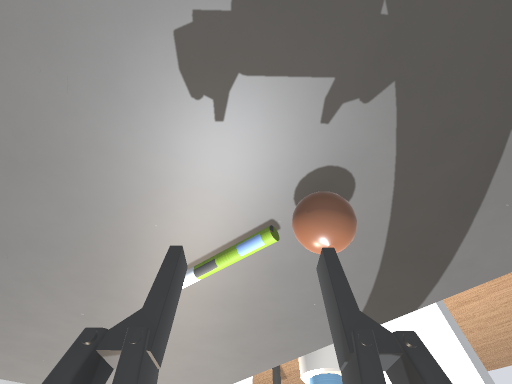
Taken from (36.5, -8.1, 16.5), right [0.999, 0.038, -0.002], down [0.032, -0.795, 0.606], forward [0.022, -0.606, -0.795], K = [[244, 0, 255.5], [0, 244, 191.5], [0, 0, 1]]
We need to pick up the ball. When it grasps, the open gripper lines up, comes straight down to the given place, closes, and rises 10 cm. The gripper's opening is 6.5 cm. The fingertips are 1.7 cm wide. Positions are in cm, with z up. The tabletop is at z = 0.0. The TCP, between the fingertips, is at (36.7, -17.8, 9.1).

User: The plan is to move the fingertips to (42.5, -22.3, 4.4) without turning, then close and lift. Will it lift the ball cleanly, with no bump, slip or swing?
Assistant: No

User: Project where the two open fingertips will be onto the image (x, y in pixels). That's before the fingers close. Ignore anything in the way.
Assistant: (286, 245) and (372, 246)
